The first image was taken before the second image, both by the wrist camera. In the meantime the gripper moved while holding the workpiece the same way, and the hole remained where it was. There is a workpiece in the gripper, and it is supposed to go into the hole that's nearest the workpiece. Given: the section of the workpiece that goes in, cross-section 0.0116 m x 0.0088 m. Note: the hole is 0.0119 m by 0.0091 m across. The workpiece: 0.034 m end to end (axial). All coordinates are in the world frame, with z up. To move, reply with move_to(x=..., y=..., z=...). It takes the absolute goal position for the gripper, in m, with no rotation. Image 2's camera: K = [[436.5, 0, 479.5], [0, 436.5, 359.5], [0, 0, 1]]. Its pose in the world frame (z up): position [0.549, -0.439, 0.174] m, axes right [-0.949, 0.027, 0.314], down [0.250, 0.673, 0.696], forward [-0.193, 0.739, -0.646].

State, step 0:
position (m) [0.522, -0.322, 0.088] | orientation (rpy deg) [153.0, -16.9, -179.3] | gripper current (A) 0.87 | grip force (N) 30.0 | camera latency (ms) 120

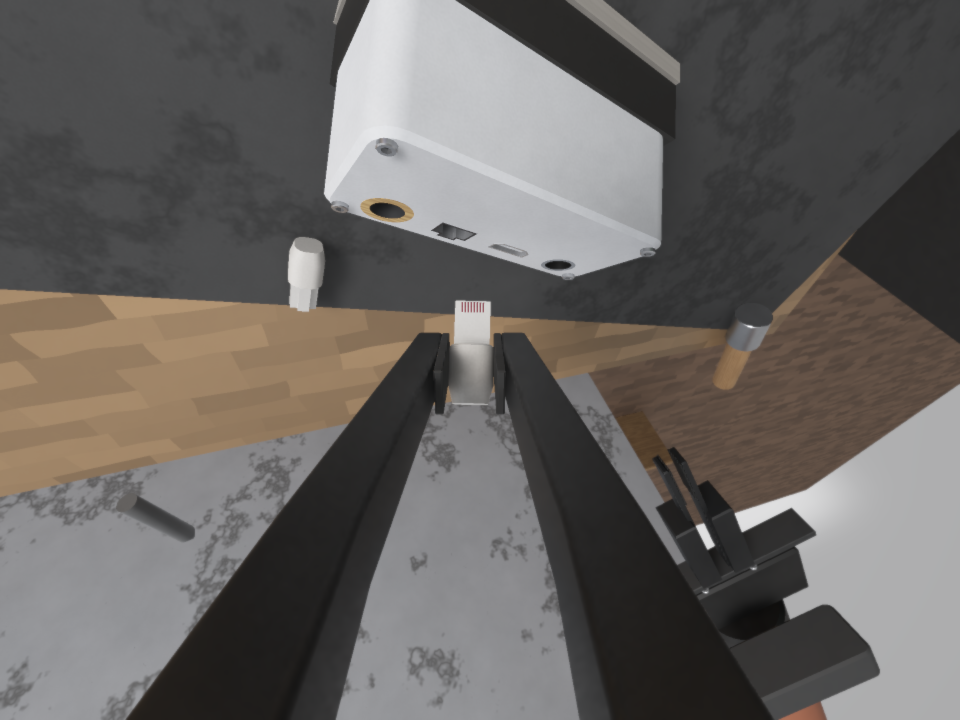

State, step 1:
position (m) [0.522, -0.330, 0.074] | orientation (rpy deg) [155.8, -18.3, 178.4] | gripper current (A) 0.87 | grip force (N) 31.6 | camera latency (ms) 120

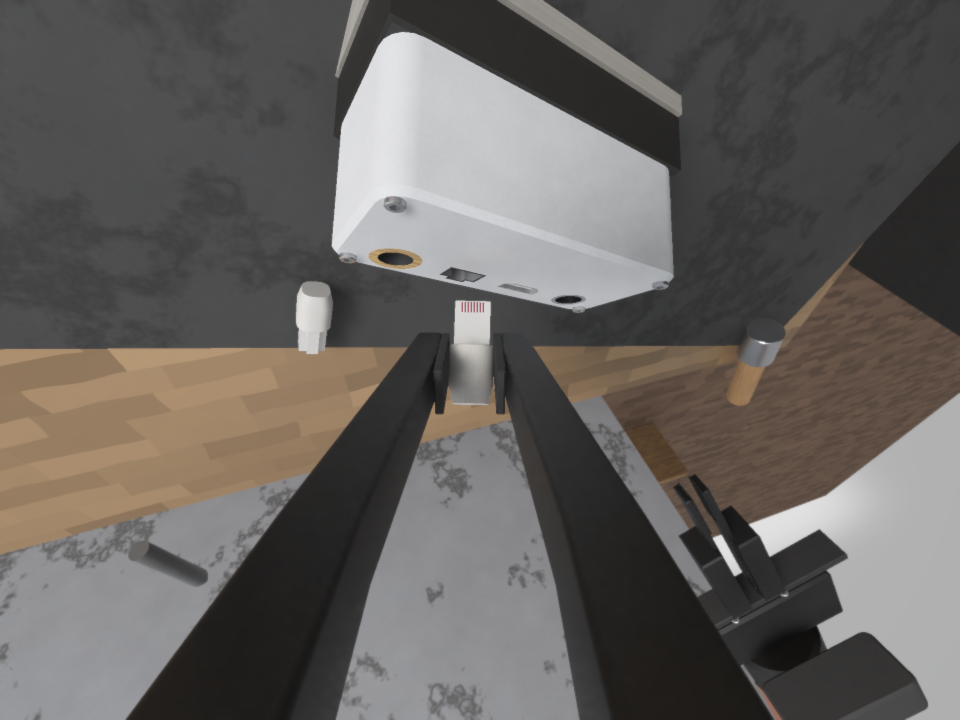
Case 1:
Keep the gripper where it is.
move_to(x=0.522, y=-0.330, z=0.074)

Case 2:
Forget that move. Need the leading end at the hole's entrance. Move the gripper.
move_to(x=0.523, y=-0.337, z=0.066)
